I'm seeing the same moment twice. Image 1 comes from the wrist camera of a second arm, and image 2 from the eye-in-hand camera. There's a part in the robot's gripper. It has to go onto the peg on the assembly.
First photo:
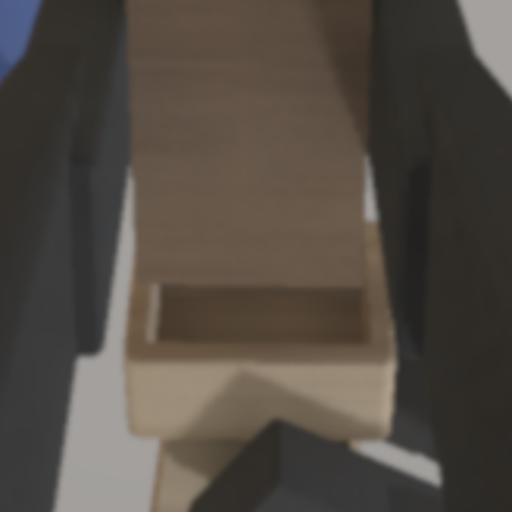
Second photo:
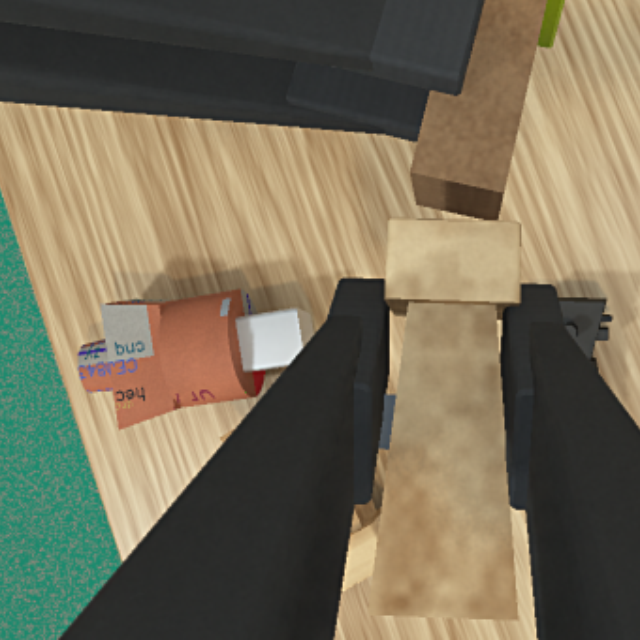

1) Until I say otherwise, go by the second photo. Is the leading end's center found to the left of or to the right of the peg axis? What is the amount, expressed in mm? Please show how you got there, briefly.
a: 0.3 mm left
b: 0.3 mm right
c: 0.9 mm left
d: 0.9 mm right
Leading end at (454, 236), peg at (456, 199)
Gap along the axis ≈ 5.8 mm
Pushed straight on, it lands at (462, 199)
Its miss has a component of 5.8 px right
Scale that way ≈ 6.51 px/mm
Offset = 5.8 / 6.51 = 0.9 mm
Final answer: d
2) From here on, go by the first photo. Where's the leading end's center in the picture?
(259, 285)
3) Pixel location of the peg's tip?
(250, 241)
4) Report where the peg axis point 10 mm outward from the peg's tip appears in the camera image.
(250, 326)
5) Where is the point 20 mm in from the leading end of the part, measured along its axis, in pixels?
(259, 417)
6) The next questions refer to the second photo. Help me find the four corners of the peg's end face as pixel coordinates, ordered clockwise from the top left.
(409, 172), (504, 193), (497, 223), (416, 204)
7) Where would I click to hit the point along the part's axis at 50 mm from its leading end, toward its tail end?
(443, 591)
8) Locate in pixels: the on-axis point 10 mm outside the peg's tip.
(442, 262)
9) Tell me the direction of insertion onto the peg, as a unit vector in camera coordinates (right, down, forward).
[0.23, -0.95, 0.23]
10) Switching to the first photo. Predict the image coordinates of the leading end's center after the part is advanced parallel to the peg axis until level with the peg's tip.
(259, 235)
